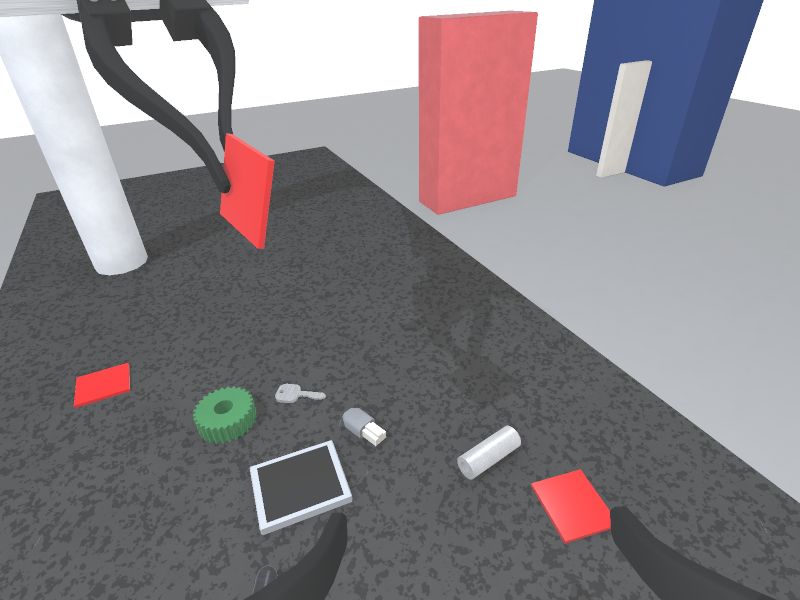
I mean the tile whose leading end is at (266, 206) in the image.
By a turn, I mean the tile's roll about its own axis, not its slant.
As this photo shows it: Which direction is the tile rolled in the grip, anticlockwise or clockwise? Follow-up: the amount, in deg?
clockwise, 16.6°
